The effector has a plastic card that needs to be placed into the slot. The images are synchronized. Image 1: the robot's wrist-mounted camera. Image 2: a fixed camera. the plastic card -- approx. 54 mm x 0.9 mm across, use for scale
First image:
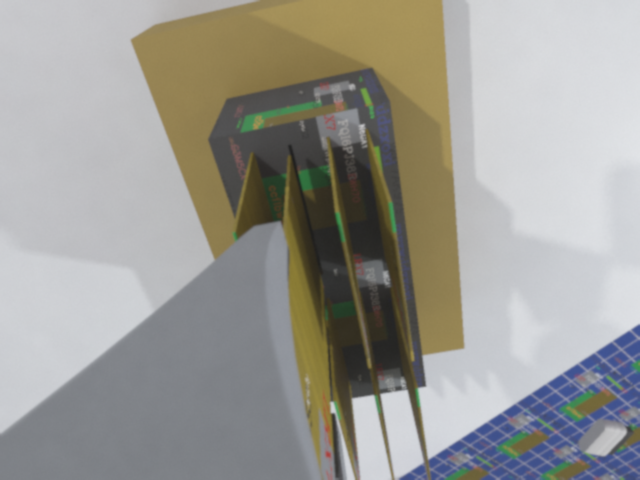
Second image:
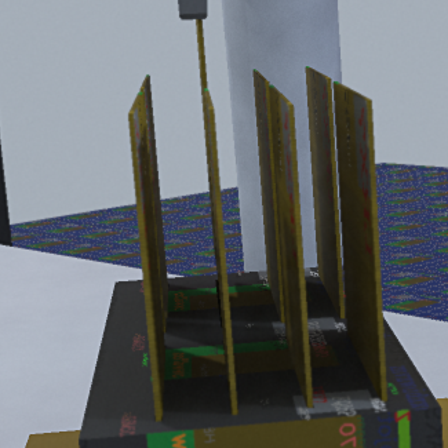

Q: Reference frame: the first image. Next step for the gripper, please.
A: It's lined up and straight, so push it straight in.
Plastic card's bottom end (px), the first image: (307, 227)
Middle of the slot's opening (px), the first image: (307, 214)
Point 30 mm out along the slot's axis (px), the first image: (307, 262)
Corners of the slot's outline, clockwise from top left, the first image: (288, 147), (292, 147), (322, 272), (319, 273)
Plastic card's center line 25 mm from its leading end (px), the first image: (308, 269)
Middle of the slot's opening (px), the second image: (220, 301)
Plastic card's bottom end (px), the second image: (218, 264)
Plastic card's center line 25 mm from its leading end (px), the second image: (209, 157)
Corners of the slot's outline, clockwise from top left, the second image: (215, 280), (220, 280), (226, 326), (220, 327)
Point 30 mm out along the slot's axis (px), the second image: (210, 173)
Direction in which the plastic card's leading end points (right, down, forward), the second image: [0.05, 0.97, 0.24]
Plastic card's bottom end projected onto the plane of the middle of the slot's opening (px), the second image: (220, 301)
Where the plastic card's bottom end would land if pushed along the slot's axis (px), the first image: (307, 214)
